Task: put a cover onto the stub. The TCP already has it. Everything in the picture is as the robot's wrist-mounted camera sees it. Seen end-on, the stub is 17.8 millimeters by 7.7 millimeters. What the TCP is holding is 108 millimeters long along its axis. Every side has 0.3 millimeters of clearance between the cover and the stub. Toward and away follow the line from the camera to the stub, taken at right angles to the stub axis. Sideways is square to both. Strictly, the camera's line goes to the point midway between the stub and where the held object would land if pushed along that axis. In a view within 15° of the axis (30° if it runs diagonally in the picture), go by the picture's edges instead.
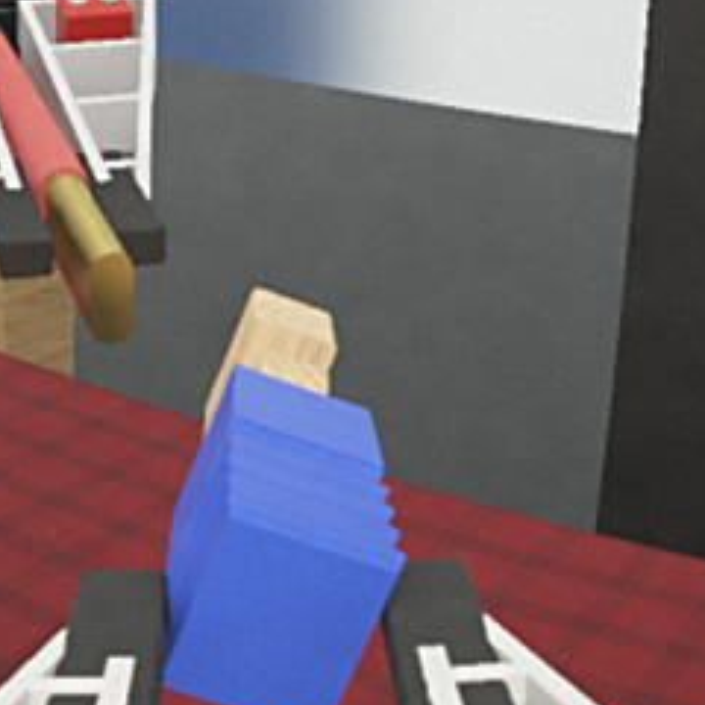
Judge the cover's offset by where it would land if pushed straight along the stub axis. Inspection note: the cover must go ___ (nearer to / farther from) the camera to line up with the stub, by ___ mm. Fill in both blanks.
Nearer to, 25.5 mm
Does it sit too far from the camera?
Yes.
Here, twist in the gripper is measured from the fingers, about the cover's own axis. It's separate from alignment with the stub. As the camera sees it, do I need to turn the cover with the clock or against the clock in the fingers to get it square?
against
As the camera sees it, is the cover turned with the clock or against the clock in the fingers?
with
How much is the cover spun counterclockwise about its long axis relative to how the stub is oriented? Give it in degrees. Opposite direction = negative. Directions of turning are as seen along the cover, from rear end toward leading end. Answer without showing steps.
-23
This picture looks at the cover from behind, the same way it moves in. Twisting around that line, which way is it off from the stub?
Clockwise.
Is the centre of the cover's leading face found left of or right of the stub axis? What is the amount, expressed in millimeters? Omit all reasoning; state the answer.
Right, 16.9 mm
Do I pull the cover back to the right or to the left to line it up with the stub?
left
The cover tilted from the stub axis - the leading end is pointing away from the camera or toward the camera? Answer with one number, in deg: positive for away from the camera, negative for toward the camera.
23
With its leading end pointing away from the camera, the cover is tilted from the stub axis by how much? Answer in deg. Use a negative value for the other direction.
23
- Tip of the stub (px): (111, 299)
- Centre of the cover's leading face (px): (267, 363)
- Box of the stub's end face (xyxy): [88, 253, 134, 344]
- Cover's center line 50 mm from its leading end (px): (271, 456)
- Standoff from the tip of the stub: 4.2 mm
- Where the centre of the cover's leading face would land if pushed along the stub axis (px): (259, 351)
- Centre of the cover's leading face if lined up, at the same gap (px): (118, 311)
